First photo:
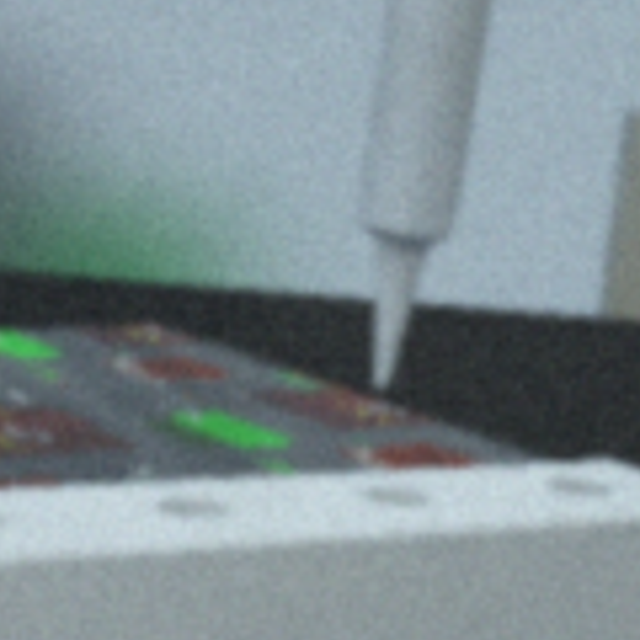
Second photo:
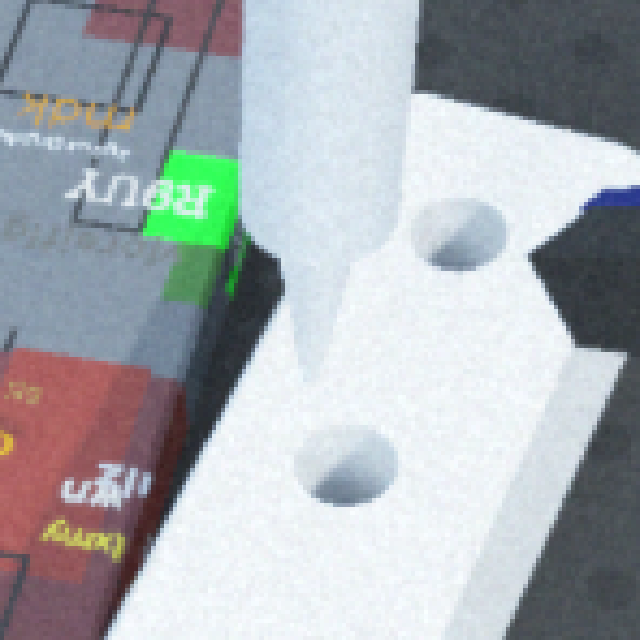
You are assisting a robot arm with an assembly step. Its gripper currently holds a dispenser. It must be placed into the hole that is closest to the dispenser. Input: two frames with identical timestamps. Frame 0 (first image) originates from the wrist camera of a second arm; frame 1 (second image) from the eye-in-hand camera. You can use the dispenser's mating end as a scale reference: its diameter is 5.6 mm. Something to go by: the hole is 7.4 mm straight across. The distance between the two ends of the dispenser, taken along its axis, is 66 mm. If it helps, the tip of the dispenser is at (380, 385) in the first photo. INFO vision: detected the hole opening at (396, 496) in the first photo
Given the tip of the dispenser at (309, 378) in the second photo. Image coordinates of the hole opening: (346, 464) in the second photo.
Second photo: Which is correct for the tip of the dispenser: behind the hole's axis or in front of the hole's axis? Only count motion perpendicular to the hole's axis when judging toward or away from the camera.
In front
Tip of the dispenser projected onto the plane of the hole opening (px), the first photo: (369, 494)
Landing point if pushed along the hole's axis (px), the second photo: (315, 484)
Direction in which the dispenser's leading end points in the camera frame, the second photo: [-0.04, 0.48, 0.88]
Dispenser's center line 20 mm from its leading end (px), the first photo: (410, 187)
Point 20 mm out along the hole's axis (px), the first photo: (416, 301)
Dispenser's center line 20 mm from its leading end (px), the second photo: (322, 162)
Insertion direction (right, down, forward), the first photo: [-0.09, 0.96, 0.27]
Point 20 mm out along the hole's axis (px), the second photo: (339, 268)
